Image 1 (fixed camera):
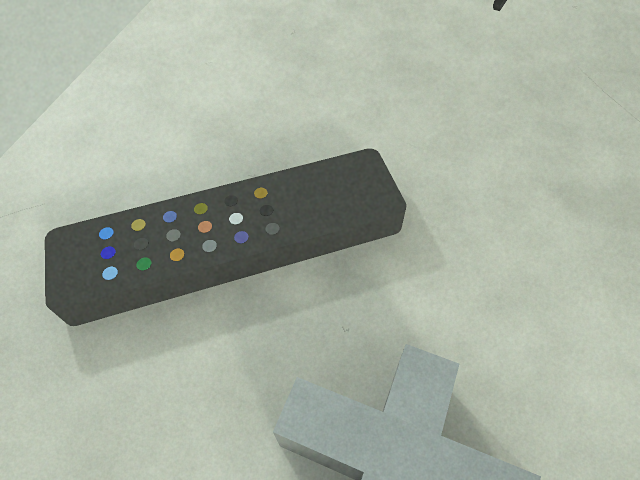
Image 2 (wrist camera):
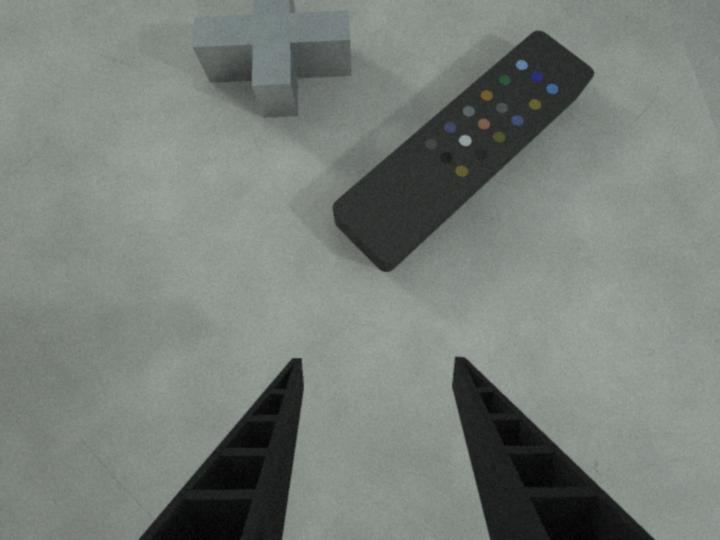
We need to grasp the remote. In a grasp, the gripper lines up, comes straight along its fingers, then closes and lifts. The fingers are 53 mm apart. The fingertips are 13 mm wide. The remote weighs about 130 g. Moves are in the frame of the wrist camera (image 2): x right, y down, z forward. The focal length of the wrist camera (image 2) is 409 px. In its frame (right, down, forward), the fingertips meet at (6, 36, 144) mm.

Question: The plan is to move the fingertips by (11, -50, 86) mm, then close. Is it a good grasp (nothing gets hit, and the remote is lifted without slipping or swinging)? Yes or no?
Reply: No

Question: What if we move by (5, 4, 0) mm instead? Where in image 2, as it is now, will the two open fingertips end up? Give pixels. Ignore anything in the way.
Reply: (317, 384) and (467, 383)

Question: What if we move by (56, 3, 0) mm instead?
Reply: (461, 382) and (611, 381)

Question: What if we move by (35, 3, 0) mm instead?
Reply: (403, 381) and (553, 380)

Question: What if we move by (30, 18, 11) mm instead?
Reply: (385, 412) and (525, 411)

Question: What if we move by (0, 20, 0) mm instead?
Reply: (303, 430) and (453, 429)

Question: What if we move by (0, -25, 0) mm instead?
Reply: (302, 302) and (453, 301)

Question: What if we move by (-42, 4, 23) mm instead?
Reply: (207, 368) and (337, 367)

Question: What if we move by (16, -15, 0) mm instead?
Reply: (347, 330) and (497, 329)
